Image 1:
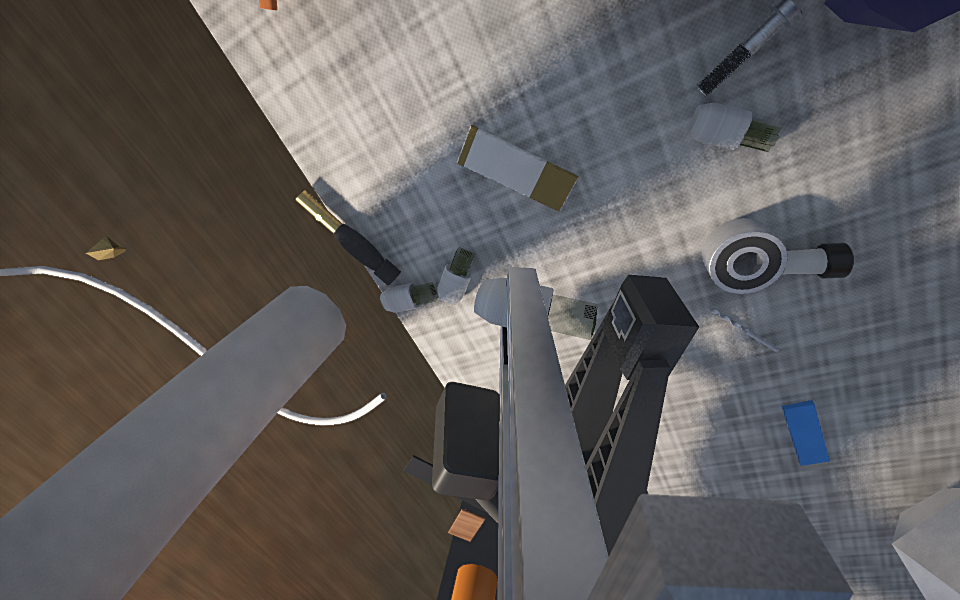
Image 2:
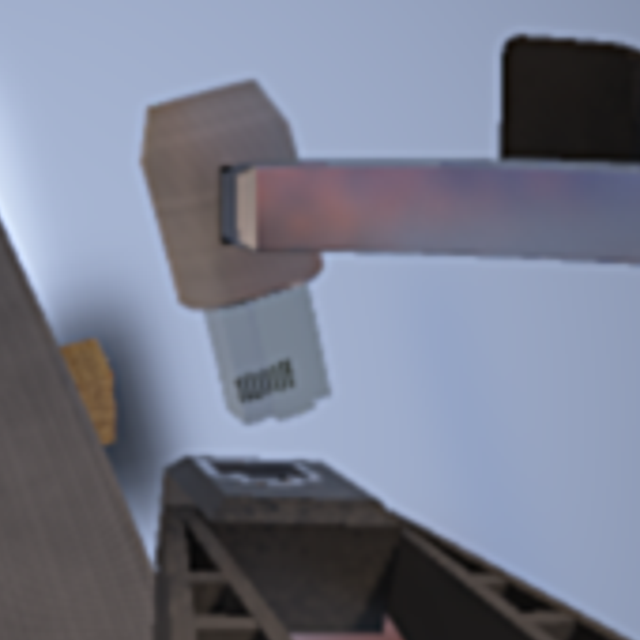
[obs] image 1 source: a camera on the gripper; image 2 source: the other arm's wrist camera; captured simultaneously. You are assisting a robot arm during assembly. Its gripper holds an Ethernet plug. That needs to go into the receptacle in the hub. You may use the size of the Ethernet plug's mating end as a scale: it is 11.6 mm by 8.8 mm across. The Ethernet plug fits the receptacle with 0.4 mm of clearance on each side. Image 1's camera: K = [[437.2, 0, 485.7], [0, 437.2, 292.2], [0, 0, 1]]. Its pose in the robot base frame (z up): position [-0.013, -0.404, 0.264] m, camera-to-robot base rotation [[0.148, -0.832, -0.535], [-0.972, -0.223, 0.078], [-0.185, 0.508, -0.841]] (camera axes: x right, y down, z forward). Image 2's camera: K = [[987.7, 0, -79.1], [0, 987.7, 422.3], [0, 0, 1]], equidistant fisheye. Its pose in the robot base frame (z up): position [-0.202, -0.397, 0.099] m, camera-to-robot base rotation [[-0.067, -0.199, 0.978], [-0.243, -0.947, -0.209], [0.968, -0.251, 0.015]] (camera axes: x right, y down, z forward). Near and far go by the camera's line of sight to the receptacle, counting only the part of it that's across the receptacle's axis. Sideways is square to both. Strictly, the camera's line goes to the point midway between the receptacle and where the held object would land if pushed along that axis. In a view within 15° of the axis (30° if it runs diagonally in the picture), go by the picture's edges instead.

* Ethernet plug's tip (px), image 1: [594, 321]
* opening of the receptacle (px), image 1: [622, 314]
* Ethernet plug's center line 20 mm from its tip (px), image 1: [533, 308]
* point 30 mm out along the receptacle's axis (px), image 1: [533, 308]
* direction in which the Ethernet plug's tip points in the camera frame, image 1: [0.96, 0.21, -0.17]
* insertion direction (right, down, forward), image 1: [0.98, 0.07, 0.16]
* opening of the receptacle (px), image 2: [257, 469]
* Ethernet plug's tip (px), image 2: [279, 405]
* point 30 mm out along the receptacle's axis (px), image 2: [278, 231]
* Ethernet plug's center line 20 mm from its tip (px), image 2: [242, 247]
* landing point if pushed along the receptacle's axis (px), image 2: [271, 475]
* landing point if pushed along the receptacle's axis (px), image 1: [620, 323]

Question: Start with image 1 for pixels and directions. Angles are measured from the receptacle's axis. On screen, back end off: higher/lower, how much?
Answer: Higher, 9.0°

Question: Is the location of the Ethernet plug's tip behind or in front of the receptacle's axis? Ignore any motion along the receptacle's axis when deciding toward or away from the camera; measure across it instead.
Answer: behind

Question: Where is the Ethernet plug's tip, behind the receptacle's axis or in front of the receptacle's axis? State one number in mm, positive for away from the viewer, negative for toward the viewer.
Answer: 1.3

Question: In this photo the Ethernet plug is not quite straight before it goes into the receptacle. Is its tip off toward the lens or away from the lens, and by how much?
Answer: Toward the lens, 18.8°

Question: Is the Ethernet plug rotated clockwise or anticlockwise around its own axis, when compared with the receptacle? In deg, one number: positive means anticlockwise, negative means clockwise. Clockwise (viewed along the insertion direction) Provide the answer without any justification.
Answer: 5.0
